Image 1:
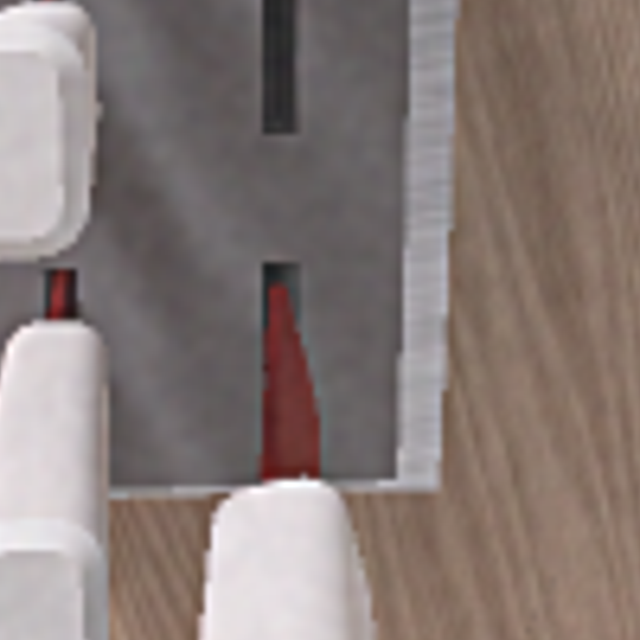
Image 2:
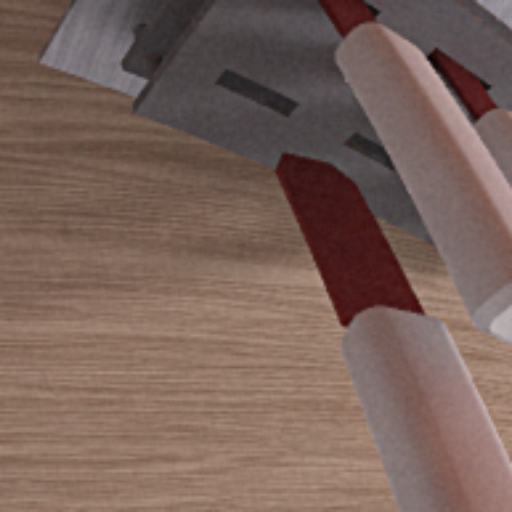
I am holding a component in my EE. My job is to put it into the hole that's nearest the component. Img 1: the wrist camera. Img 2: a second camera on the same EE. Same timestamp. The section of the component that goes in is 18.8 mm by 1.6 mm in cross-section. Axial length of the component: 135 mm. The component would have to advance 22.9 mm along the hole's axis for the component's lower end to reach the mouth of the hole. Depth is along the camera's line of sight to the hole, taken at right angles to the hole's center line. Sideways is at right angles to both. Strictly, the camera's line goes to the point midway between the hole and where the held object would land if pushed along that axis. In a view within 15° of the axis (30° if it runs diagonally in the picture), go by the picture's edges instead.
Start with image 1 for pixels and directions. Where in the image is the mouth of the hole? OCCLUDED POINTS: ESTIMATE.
(279, 335)
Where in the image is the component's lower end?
(295, 330)
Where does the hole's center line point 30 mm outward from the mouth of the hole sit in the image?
(304, 391)
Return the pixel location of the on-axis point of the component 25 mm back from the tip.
(294, 407)
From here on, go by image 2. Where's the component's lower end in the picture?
(306, 159)
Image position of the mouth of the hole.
(258, 93)
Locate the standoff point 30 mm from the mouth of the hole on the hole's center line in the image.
(292, 170)
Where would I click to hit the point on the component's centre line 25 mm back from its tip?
(337, 218)
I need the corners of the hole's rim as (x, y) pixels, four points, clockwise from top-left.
(226, 68), (299, 103), (287, 117), (214, 83)
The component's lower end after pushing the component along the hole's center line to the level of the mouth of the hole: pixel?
(280, 101)
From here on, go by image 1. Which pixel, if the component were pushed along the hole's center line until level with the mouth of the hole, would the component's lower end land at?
(276, 293)
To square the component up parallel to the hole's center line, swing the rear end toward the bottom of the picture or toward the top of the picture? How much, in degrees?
7 deg up
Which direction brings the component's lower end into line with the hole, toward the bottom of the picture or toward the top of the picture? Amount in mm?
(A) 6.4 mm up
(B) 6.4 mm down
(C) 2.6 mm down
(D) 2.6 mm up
B
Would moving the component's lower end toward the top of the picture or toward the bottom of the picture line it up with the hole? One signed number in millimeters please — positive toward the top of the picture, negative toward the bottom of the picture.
-6.4
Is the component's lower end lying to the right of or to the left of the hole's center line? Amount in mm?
0.5 mm left
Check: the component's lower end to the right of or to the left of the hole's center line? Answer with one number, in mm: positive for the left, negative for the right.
0.5
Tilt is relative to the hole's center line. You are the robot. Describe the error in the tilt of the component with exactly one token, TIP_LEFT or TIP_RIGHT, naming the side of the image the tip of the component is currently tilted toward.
TIP_RIGHT
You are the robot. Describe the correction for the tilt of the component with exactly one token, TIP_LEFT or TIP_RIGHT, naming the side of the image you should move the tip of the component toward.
TIP_LEFT
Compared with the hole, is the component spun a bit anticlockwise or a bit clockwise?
anticlockwise
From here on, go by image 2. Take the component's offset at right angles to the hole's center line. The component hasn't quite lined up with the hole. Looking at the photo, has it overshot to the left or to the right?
It has overshot to the right.
